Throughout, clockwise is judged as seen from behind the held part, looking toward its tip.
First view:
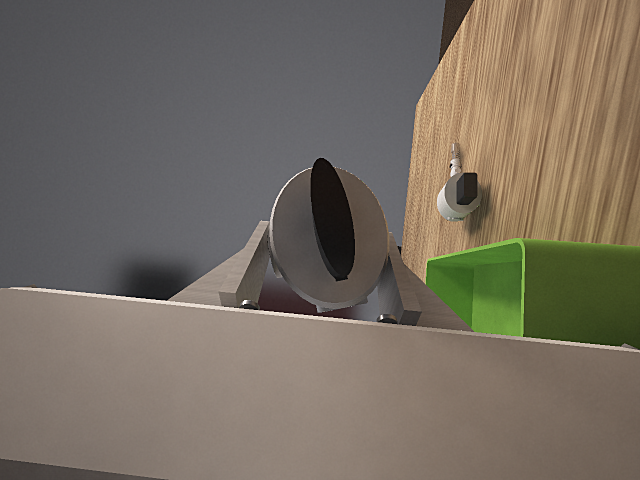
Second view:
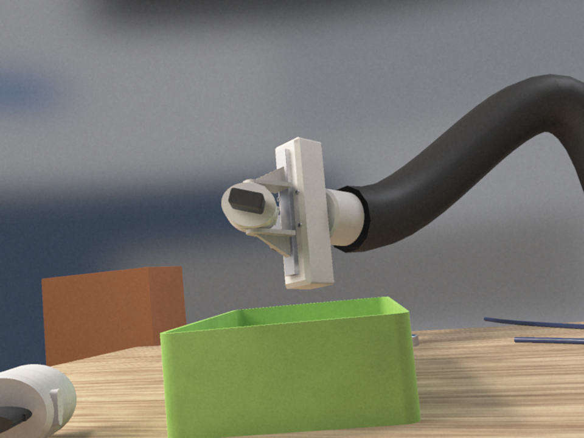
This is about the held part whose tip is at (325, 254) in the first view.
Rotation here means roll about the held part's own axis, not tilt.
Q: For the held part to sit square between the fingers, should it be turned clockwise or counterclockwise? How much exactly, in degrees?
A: 16.6° clockwise

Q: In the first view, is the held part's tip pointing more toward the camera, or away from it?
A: away
